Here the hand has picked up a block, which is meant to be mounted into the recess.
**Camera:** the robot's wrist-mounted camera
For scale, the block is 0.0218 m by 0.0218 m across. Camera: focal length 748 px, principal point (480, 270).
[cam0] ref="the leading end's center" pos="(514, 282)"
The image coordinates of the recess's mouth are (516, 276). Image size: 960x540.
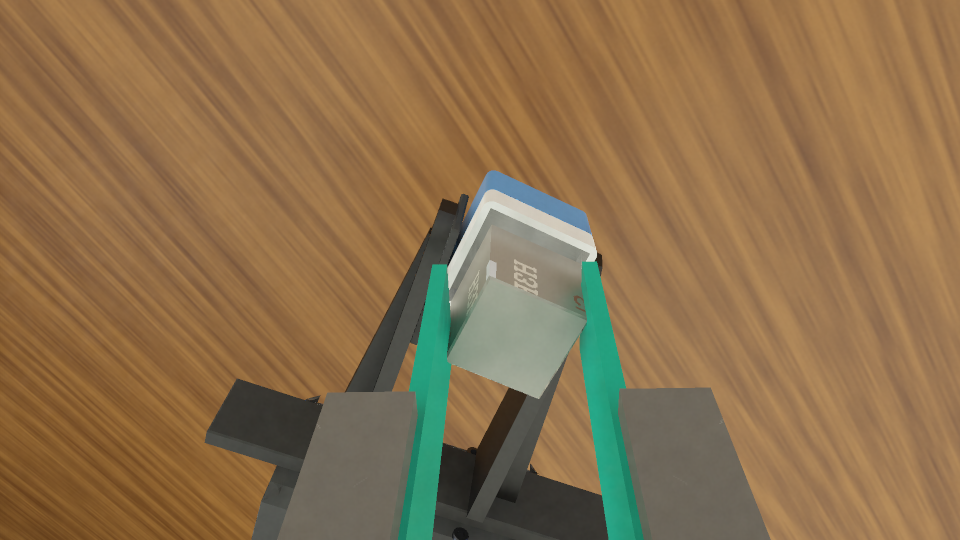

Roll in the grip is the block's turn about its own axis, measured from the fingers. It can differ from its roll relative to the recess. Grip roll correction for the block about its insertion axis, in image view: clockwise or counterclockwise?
counterclockwise
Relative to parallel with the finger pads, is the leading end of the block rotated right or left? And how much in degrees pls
Right, 0.1°
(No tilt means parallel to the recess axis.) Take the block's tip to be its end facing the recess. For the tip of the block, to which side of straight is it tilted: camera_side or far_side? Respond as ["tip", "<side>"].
["tip", "camera_side"]
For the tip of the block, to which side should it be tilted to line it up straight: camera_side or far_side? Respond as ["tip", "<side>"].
["tip", "far_side"]
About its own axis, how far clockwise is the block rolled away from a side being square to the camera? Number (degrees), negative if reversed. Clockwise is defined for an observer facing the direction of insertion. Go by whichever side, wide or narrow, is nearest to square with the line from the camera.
27.0
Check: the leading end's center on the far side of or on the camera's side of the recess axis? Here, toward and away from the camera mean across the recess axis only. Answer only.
Far side
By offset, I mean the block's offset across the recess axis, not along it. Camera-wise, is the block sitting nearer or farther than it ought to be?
farther
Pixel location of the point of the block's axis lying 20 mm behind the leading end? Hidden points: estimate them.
(515, 329)
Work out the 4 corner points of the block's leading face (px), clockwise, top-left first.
(492, 225), (577, 263), (534, 334), (453, 300)
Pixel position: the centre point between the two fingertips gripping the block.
(515, 306)
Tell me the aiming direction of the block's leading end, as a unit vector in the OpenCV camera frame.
[0.03, -0.47, 0.88]
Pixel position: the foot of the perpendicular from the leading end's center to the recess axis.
(516, 278)
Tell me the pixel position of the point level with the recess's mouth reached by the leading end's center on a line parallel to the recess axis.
(514, 280)
